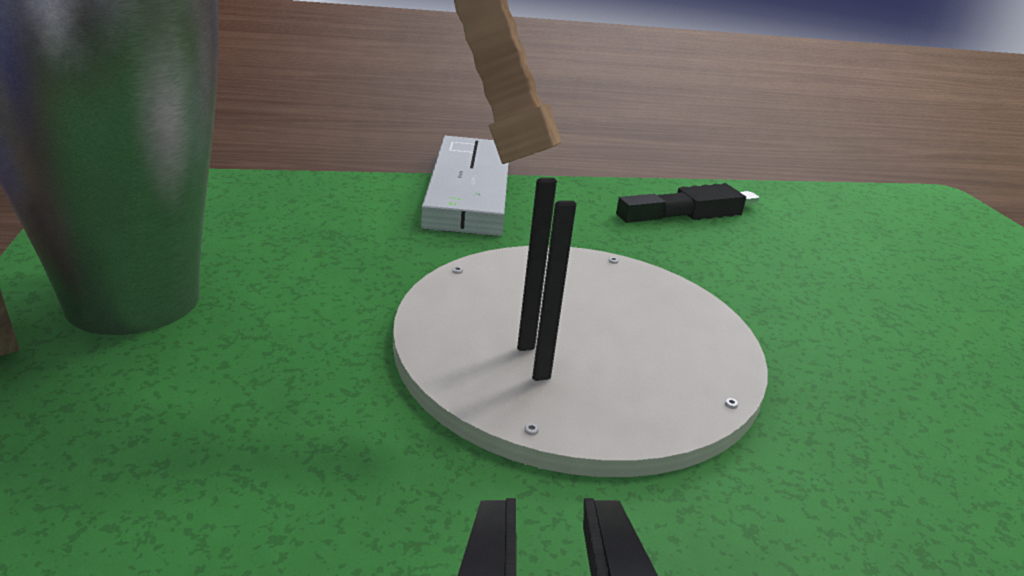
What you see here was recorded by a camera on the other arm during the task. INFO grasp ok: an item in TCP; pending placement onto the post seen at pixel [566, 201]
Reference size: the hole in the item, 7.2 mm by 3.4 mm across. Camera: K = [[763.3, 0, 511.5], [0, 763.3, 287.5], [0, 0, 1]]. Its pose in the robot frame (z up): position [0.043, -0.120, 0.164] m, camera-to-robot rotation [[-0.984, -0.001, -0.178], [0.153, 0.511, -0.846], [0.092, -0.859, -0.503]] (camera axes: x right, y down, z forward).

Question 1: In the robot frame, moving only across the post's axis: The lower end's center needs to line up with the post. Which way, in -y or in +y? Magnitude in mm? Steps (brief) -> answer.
Move right ≈ 11.3 mm, along [-0.97, 0.24, 0.00]
Move away from the camera ≈ 5.0 mm, along [-0.24, -0.97, 0.00]
y: 11.3 × 0.24 + 5.0 × -0.97 = -2.1 mm
Answer: -y, 2.1 mm
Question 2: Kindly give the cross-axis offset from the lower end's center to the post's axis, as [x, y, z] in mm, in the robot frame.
[-12.2, -2.1, 0.0]
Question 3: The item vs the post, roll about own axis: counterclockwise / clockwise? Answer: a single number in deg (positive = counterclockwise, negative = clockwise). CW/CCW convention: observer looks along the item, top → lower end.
-30
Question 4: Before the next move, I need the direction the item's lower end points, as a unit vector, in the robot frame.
[-0.36, 0.36, -0.86]
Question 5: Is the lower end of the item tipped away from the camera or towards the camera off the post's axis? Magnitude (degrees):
towards, 17°
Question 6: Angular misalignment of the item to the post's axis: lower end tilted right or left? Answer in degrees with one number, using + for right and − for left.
26
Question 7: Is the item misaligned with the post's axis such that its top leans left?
yes
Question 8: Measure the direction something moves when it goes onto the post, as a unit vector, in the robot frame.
[0.00, 0.00, -1.00]
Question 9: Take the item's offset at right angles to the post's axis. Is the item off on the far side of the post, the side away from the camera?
No
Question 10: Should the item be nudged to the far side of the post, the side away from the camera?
Yes
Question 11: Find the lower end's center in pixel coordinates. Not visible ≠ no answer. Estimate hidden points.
(532, 153)
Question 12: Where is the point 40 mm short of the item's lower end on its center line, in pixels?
(483, 11)
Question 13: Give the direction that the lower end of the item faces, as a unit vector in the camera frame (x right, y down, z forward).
[0.33, 0.92, 0.19]
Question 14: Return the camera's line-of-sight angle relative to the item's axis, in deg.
88°
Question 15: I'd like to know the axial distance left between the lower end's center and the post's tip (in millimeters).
15.3 mm
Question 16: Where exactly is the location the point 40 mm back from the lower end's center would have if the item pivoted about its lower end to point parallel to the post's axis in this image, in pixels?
(548, 3)
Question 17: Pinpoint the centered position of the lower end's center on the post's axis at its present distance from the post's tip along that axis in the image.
(572, 152)
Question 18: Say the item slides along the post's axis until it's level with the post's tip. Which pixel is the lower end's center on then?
(526, 203)
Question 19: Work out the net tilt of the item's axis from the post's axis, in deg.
31°
